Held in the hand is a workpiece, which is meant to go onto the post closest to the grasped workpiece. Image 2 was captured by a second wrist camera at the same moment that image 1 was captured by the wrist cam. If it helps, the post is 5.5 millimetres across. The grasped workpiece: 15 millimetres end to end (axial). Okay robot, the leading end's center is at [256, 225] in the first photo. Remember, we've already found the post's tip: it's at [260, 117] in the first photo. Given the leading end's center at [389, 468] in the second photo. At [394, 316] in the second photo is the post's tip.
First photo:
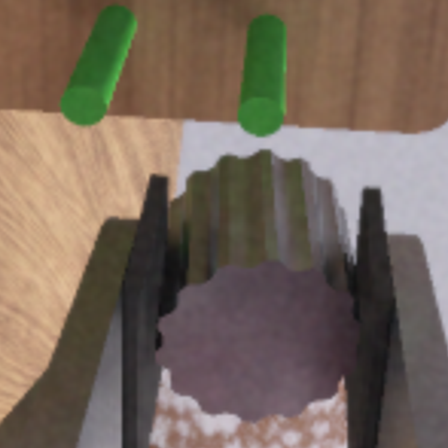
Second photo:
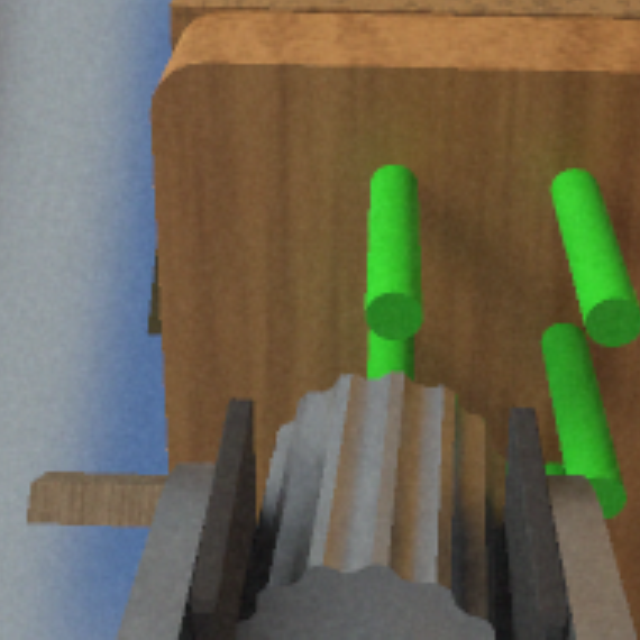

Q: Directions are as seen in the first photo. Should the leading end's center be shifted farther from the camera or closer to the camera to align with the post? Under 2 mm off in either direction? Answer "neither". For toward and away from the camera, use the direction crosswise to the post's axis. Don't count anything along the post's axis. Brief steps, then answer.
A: The first photo: leading end at [256, 225], post at [260, 117]
The second photo: leading end at [389, 468], post at [394, 316]
Let g be the gap along the axis, d the offset away from the first photo's camera, and s the offset to the right in the first photo
s ≈ 0.4 mm
In the first photo it looks 10.6 mm out along the axis: 0.56 g + 0.83 d = 10.6
In the second photo it looks 10.6 mm out along the axis: 0.66 g - 0.75 d - 0.02 s = 10.6
Solving: g = 17.3 mm, d = 1.1 mm
=> neither
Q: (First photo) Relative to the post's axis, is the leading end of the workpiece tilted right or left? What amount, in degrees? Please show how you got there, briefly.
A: Leading end at [256, 225]
10 mm back along its center line: [259, 300]
If it were straight, that would be at [250, 299]
The difference has a component of 8.5 px right
At about 10.94 px/mm, that's 8.5 / 10.94 = 0.8 mm
Its back end leans asin(0.8 / 10) = 5° that way, so its leading end points left
=> 5° left
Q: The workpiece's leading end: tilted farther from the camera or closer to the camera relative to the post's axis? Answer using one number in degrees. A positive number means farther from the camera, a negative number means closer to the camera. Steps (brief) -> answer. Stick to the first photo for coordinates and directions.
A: Leading end at [256, 225]
10 mm back along its center line: [259, 300]
If it were straight, that would be at [250, 299]
The difference has a component of 0.3 px farther from the camera
At about 8.64 px/mm, that's 0.3 / 8.64 = 0.0 mm
Its back end leans asin(0.0 / 10) = 0° that way
=> 0
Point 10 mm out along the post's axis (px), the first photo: [256, 169]
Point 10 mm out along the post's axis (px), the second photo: [393, 401]
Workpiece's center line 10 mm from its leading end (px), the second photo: [377, 596]
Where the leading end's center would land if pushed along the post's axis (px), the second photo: [390, 306]
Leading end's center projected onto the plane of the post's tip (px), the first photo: [263, 125]
